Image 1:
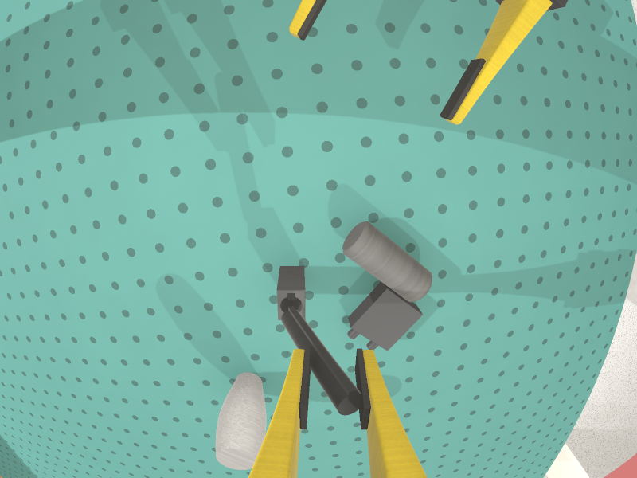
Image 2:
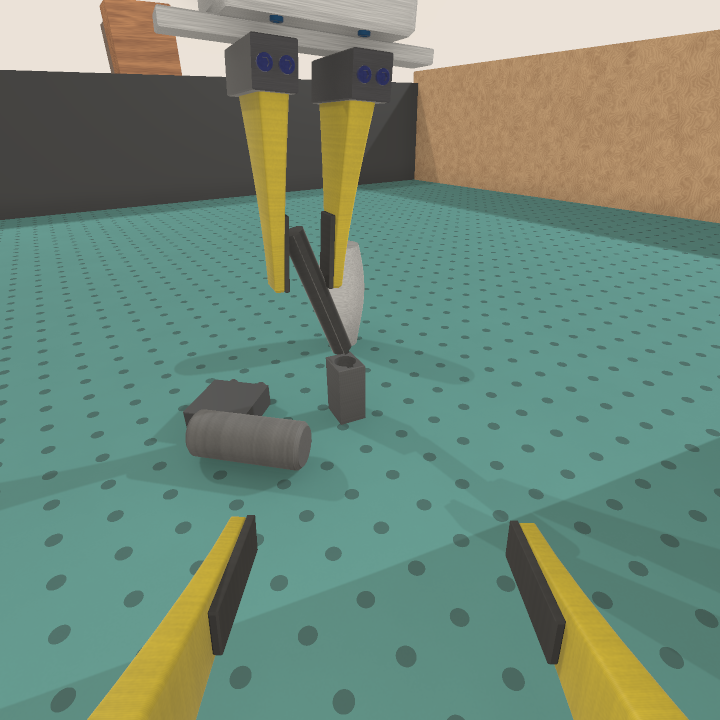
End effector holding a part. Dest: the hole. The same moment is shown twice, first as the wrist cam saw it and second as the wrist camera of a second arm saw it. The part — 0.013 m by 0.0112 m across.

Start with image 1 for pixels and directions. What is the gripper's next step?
Tilt the part's back end 19.4° to the left and 2.3° away from the viewer, pivoting on its tip. Move the part 4.1 mm toward the viewer. Then push it straight in.
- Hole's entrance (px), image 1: [291, 305]
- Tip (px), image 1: [291, 318]
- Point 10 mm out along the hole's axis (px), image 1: [291, 315]
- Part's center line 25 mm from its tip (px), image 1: [307, 342]
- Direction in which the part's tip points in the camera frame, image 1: [-0.39, -0.27, 0.88]
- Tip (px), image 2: [342, 348]
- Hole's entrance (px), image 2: [345, 361]
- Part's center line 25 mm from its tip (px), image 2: [326, 311]
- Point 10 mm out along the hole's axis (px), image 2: [344, 344]
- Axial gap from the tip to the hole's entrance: 6.2 mm
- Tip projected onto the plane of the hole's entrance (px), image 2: [342, 358]
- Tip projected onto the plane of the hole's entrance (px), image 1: [291, 312]
